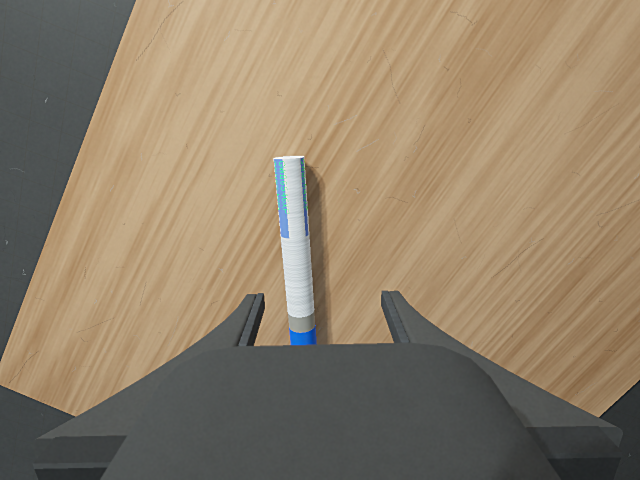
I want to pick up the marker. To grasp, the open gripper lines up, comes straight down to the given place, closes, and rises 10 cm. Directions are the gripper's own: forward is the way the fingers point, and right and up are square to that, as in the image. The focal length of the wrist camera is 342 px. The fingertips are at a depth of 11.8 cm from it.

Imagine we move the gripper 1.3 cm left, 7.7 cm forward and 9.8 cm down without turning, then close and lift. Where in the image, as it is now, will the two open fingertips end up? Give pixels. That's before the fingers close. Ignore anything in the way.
(273, 378) and (335, 377)

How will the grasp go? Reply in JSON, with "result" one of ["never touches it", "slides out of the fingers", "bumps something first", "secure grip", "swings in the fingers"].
{"result": "secure grip"}
